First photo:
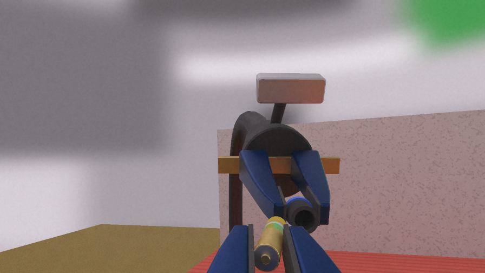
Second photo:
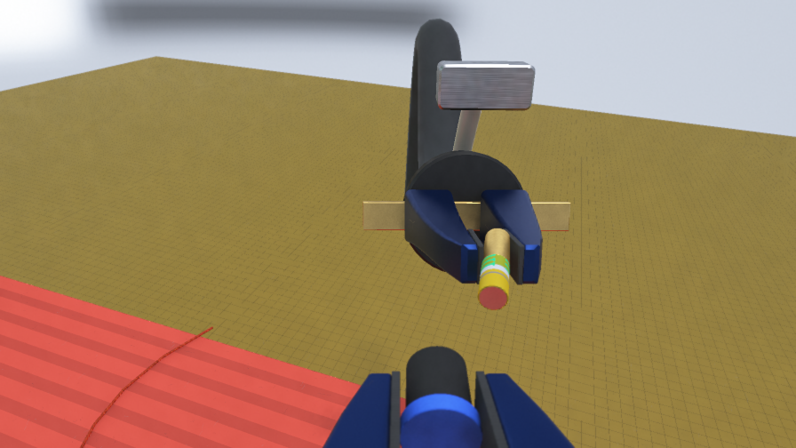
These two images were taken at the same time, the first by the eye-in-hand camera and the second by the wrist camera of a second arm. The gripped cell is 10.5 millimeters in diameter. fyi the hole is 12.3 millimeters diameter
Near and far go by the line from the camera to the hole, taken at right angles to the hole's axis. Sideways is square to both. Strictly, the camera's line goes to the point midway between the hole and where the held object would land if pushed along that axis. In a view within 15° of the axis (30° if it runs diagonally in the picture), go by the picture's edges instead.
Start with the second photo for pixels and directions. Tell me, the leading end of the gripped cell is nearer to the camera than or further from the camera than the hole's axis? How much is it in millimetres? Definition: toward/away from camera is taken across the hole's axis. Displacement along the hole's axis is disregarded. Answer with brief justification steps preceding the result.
The second photo: tip at (492,298), hole at (436,369)
The first photo: tip at (276,226), hole at (304,220)
Let g be the gap along the axis, d the offset away from the second photo's camera, and s the offset to the right in the second photo
s ≈ 21.3 mm
In the second photo it looks 22.5 mm out along the axis: 0.68 g - 0.73 d + 0.08 s = 22.5
In the first photo it looks -6.1 mm out along the axis: 0.32 g + 0.63 d - 0.71 s = -6.1
Solving: g = 29.7 mm, d = -0.8 mm
Answer: nearer, 0.8 mm
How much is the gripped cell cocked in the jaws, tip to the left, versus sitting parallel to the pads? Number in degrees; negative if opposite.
11
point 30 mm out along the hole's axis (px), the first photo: (316,235)
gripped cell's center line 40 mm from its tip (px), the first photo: (267,254)
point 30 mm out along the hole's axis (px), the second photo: (432,308)
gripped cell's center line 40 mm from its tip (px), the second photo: (497,243)
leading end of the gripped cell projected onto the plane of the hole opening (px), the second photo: (509,358)
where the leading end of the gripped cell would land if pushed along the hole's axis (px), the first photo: (271,212)
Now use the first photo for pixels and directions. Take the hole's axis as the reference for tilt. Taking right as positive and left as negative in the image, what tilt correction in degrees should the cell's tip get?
-9°
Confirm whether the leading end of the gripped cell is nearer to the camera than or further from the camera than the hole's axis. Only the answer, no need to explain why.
nearer
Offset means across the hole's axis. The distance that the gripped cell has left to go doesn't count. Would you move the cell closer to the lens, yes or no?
No
